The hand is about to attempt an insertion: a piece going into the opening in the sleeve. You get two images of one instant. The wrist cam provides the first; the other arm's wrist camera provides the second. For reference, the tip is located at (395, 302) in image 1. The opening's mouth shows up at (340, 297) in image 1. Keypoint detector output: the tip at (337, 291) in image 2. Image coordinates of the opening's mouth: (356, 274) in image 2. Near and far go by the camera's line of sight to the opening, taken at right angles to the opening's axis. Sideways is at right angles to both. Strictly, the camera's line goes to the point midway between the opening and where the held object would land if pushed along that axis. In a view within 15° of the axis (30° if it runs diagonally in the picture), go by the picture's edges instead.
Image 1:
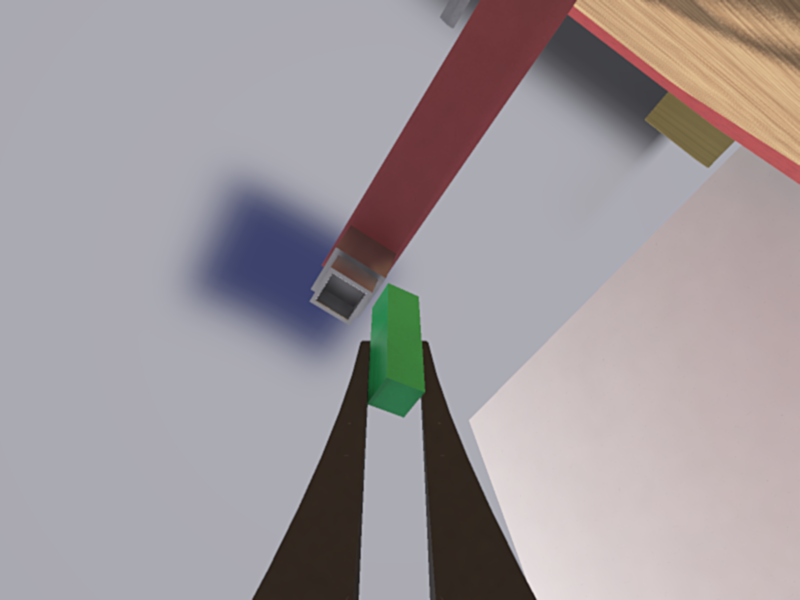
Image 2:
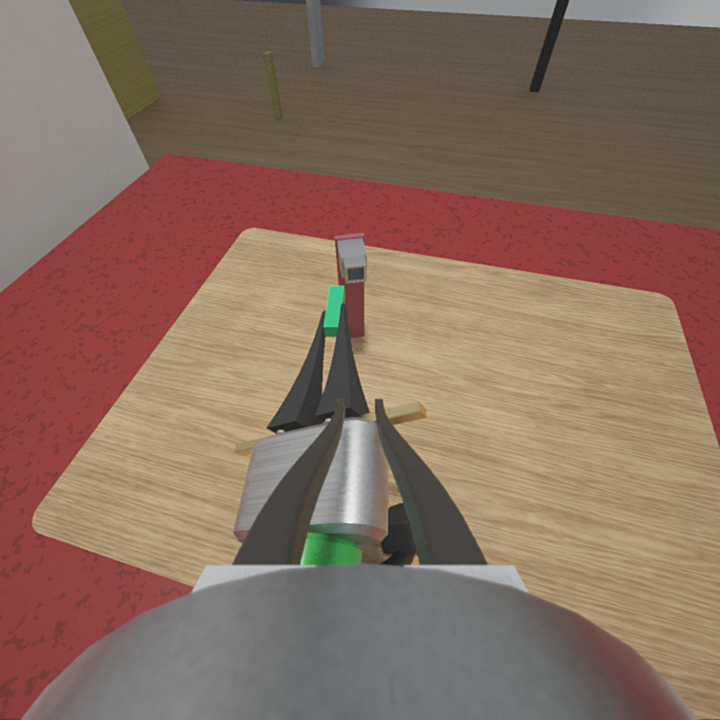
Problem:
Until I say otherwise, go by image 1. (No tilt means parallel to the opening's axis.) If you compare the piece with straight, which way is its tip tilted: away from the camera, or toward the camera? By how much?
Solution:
Toward the camera, 2.5 degrees

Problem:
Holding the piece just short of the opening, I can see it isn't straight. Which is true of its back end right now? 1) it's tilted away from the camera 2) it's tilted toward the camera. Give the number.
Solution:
1

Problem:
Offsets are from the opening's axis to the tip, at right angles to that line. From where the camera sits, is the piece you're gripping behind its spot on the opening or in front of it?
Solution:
In front

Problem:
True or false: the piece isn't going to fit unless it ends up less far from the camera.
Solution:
False

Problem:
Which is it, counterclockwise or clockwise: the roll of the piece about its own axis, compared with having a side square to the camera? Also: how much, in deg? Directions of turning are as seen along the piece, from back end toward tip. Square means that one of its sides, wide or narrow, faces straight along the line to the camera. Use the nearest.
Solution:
28.5 degrees clockwise

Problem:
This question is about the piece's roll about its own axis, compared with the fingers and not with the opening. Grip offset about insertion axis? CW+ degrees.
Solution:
+28.4°

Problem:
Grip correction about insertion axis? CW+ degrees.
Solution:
-28.4°

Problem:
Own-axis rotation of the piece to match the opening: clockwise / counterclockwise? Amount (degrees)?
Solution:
2.1 degrees clockwise
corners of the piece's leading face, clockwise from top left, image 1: (388, 282), (418, 296), (402, 320), (372, 307)
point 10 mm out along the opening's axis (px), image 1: (332, 312)
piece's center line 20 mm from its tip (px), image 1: (395, 342)
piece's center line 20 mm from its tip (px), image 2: (335, 309)
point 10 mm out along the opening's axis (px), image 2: (358, 283)
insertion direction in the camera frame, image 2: [-0.16, -0.81, 0.57]
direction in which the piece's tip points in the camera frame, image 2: [0.05, -0.81, 0.58]
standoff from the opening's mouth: 0.32 cm
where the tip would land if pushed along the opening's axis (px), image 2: (336, 288)
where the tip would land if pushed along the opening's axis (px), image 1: (397, 297)
